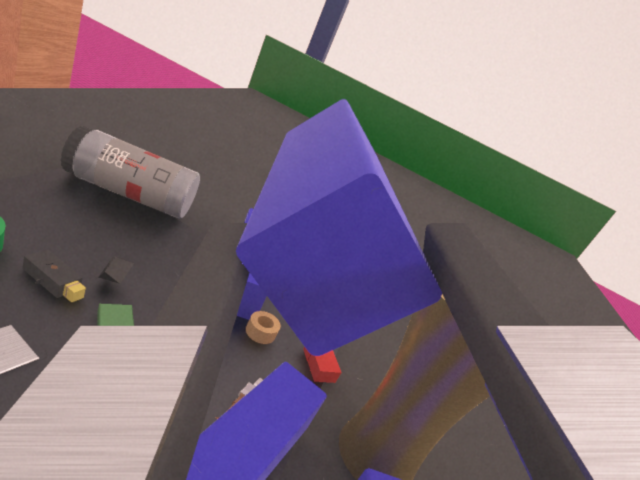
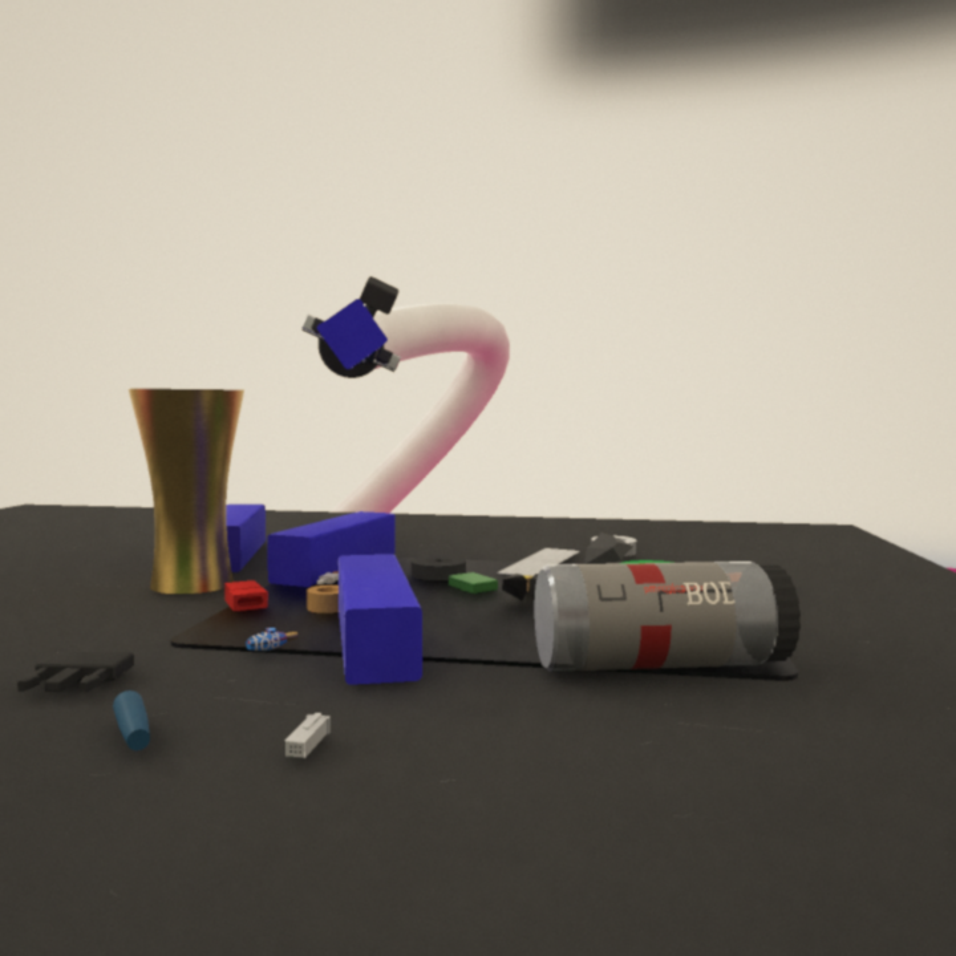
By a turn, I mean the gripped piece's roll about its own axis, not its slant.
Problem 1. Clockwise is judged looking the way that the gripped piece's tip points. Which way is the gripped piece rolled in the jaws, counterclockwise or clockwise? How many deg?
30° counterclockwise

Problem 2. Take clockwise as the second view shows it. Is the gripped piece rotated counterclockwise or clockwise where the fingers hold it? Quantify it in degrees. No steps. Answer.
30° clockwise

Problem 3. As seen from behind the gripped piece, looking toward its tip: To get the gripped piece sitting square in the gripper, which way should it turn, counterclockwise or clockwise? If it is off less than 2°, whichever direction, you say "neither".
Clockwise

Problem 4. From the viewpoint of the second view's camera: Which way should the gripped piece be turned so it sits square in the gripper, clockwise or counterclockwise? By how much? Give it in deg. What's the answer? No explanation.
30° counterclockwise
